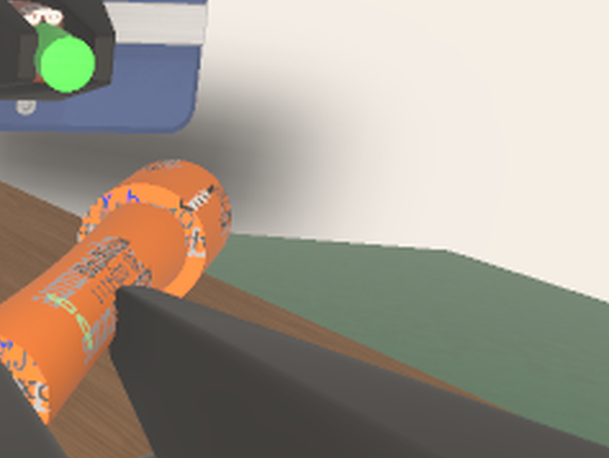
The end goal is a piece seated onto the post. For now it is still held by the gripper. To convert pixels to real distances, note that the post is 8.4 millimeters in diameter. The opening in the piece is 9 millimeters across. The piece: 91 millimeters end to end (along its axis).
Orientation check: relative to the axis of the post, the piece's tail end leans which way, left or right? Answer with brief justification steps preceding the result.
Leading end at x=172, y=217
50 mm back along its center line: x=90, y=294
If it were straight, that would be at x=254, y=304
The difference has a component of 157.7 px left
At about 8.55 px/mm, that's 157.7 / 8.55 = 18.4 mm
Its tail end leans asin(18.4 / 50) = 22° that way, so its leading end points right
=> Left

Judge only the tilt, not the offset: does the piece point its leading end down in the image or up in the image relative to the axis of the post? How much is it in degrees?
0°

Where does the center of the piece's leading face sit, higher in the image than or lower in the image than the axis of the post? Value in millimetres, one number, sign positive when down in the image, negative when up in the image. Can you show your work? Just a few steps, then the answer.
Leading end at x=172, y=217, post at x=67, y=64
Gap along the axis ≈ 13.3 mm
Pushed straight on, it lands at x=156, y=200
Its miss has a component of 135.1 px down in the image
Scale that way ≈ 6.26 px/mm
Offset = 135.1 / 6.26 = 21.6 mm
=> +21.6
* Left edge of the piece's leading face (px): x=115, y=212
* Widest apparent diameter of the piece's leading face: 117 px
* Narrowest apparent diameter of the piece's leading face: 113 px
